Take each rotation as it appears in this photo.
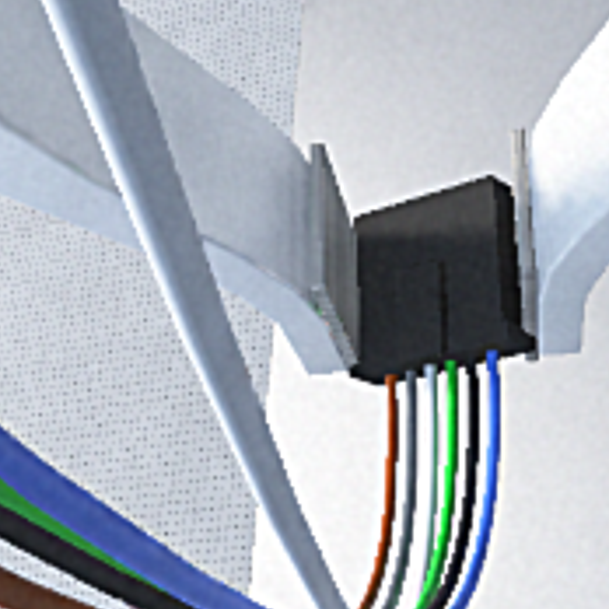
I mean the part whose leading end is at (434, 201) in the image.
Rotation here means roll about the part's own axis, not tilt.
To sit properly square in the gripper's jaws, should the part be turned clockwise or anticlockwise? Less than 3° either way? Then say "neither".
clockwise

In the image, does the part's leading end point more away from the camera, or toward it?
away

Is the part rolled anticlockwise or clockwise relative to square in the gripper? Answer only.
anticlockwise
